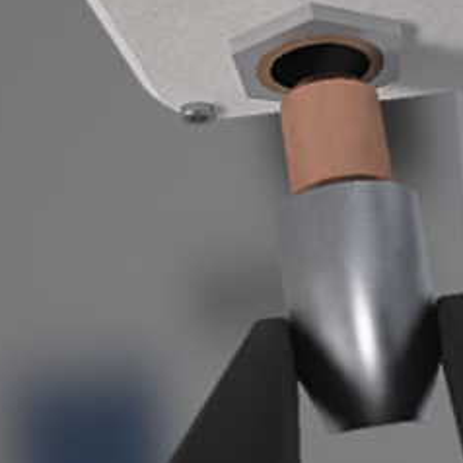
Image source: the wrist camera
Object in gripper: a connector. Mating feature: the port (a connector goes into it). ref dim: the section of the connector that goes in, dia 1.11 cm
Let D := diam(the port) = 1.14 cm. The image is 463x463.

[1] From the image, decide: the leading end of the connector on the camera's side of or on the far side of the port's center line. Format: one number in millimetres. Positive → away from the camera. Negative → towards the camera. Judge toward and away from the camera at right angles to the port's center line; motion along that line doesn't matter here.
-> -0.5
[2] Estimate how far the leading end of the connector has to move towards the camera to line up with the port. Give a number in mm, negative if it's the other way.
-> -0.5
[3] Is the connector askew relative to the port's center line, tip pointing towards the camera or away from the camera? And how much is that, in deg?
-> 1 degree away
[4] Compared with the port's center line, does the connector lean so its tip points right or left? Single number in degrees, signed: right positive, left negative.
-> -1
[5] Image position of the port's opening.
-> (320, 68)
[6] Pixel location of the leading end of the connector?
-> (327, 90)
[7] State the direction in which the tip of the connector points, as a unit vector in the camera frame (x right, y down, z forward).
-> [-0.16, -0.97, 0.16]
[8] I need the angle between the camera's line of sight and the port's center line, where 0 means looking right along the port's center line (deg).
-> 63
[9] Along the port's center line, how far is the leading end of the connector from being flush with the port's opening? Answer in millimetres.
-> 2.9 mm
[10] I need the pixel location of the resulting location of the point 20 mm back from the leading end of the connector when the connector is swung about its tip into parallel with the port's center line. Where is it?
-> (350, 262)
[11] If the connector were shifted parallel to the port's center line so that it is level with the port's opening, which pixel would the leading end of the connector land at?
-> (324, 65)
